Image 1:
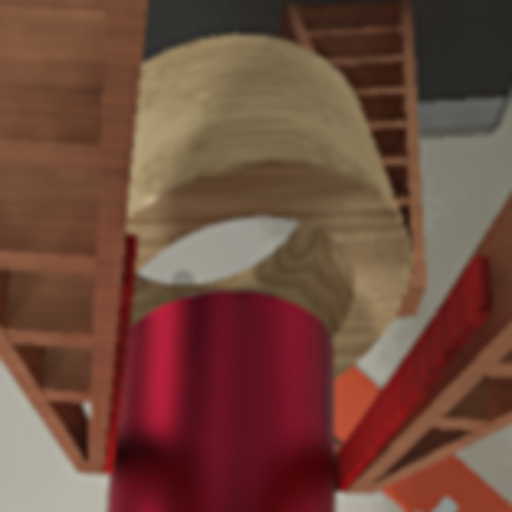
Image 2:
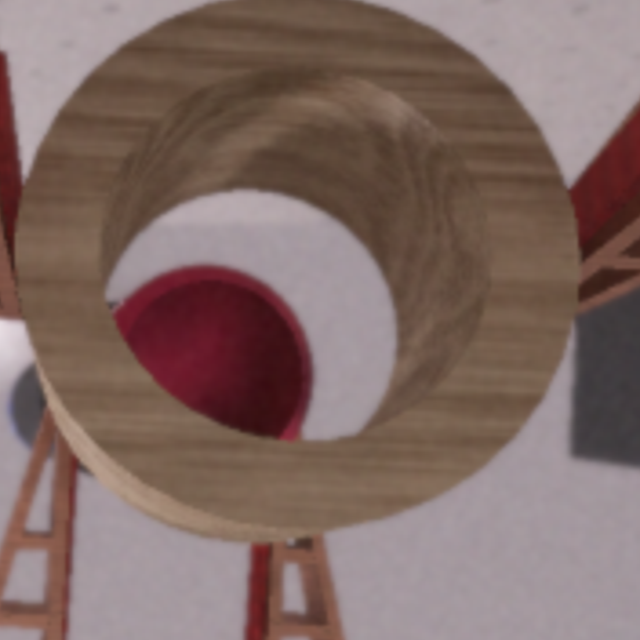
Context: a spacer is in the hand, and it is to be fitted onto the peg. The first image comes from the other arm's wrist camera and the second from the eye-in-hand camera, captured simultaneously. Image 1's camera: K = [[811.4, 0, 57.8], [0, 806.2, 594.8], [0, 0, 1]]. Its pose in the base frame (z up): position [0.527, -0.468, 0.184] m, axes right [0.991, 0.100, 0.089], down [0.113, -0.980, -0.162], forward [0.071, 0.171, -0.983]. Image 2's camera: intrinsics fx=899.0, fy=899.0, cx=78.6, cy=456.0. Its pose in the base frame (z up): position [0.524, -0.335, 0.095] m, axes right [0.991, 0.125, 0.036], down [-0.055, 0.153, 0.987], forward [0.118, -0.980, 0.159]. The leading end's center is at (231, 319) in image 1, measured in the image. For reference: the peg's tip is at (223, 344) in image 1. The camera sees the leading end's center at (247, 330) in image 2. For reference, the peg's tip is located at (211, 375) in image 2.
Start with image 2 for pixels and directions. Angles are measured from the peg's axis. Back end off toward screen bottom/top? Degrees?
Toward screen top, 12°
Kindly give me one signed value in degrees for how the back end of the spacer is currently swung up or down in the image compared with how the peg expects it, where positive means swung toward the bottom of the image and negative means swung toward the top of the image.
-12°
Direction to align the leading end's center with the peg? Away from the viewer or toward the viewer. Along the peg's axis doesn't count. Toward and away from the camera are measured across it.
toward
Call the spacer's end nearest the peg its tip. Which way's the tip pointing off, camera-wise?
Away from the camera.
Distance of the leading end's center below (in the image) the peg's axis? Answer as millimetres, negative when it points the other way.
-3.2
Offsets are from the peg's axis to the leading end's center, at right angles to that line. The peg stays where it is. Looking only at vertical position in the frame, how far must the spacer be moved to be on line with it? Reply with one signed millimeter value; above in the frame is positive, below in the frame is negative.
-3.2 mm
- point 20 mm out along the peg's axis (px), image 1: (228, 199)
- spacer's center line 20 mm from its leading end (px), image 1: (207, 204)
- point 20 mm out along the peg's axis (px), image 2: (279, 360)
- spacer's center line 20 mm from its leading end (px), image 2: (291, 253)
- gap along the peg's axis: 6.3 mm
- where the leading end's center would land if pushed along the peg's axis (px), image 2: (228, 337)
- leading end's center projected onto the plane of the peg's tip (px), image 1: (230, 365)
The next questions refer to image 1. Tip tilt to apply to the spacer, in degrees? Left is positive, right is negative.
+10°
